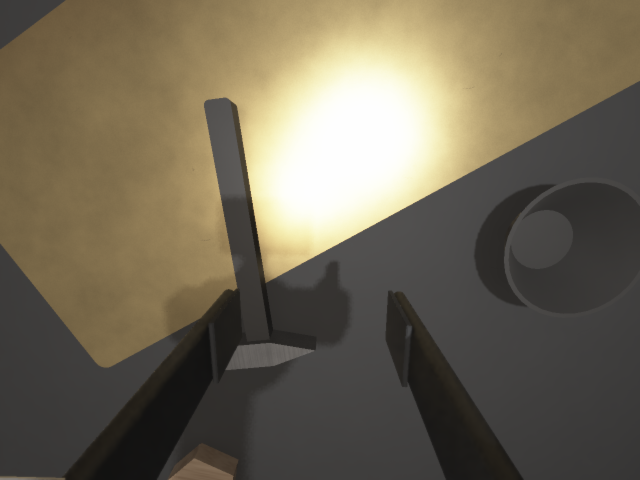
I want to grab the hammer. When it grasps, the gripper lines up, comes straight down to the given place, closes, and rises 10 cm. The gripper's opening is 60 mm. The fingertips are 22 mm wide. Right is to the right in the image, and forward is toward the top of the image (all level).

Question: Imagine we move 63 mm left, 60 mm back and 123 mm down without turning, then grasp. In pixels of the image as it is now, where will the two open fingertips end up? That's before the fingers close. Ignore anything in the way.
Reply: [212, 311] and [281, 312]

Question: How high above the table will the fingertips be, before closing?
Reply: 27 mm

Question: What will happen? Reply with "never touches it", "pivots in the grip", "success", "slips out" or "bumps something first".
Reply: never touches it

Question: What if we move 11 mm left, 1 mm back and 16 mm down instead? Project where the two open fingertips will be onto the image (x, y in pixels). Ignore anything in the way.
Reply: [228, 298] and [356, 300]

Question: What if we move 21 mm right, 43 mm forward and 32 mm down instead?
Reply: [297, 202] and [422, 203]

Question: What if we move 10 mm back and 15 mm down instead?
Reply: [251, 318] and [379, 320]

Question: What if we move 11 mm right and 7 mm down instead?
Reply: [270, 306] and [408, 308]
